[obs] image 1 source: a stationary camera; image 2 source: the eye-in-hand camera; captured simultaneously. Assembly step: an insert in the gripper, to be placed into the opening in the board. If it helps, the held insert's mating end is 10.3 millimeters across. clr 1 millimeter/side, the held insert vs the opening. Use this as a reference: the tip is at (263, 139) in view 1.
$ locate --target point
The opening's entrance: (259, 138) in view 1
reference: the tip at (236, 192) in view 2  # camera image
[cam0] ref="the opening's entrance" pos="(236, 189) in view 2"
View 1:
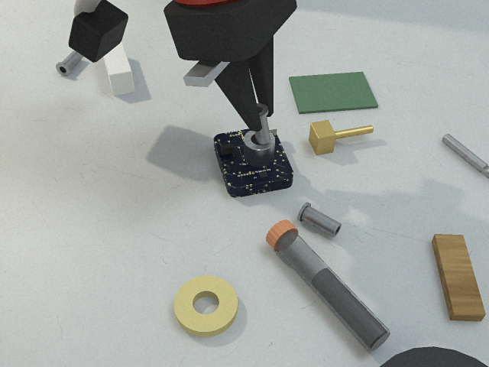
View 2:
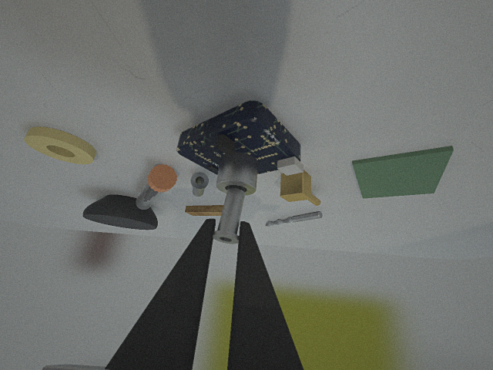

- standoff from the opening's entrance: 1 mm
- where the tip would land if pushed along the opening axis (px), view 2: (236, 191)
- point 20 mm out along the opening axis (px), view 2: (231, 225)
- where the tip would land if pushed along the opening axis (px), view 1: (263, 140)
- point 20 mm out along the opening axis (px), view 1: (260, 117)
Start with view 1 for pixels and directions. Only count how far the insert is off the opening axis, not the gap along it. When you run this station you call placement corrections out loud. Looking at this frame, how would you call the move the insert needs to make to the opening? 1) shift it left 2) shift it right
1
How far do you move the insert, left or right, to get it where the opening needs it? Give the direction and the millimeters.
3 mm left
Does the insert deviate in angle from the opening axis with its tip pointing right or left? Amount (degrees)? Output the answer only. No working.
right, 10°
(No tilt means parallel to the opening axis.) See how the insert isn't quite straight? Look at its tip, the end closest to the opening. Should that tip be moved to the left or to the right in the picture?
Left
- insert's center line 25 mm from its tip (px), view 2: (226, 235)
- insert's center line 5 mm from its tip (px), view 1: (262, 133)
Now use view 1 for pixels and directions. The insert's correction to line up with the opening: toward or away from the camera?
Away
